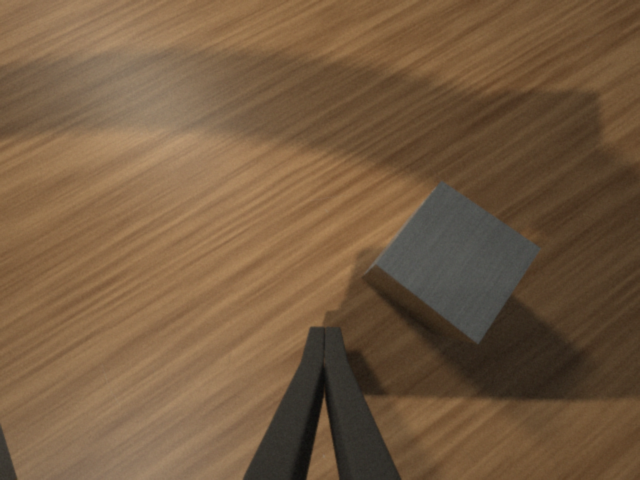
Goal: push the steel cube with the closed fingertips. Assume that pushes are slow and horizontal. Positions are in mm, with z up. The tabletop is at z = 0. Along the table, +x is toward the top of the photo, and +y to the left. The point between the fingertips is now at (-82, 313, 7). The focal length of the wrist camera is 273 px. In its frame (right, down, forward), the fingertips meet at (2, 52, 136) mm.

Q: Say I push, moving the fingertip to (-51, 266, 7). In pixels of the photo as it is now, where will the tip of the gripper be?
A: (415, 280)

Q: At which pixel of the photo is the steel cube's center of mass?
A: (435, 265)

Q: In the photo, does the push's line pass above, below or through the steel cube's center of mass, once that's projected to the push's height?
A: Through it

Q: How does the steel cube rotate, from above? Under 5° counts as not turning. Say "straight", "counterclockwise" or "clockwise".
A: straight

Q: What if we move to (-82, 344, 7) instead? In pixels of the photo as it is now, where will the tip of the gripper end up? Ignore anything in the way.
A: (262, 343)
